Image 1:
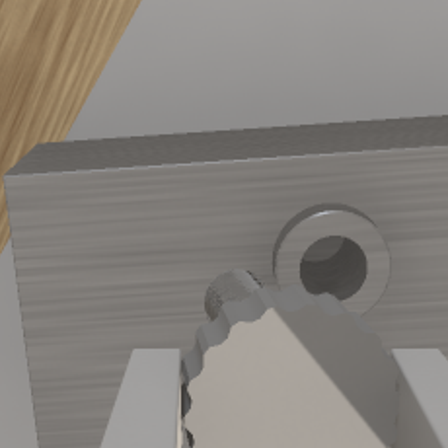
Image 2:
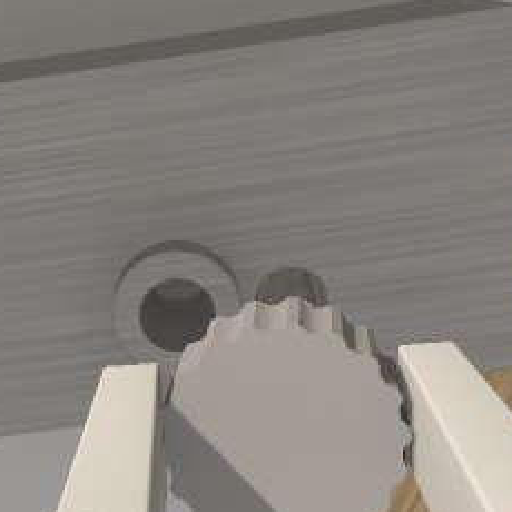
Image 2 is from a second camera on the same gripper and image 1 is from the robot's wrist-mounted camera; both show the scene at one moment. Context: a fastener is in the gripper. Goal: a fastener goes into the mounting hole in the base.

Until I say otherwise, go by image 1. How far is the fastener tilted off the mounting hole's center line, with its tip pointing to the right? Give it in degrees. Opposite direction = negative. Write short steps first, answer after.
Tip at (236, 300)
50 mm back along its center line: (285, 395)
If it were straight, that would be at (248, 399)
The difference has a component of 37.3 px to the right
At about 7.42 px/mm, that's 37.3 / 7.42 = 5.0 mm
Its back end leans asin(5.0 / 50) = 6° that way, so its tip points to the left
Answer: -6
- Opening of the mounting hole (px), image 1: (333, 269)
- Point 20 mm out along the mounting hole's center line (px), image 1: (347, 298)
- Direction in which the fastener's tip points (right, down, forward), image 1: [-0.10, -0.35, 0.93]
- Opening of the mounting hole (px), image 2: (177, 315)
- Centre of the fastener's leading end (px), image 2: (292, 301)
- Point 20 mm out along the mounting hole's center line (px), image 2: (176, 353)
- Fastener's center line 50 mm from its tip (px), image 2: (284, 423)
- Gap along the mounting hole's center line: 9.0 mm
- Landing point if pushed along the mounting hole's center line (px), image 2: (287, 287)
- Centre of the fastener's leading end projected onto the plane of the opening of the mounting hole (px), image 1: (234, 287)
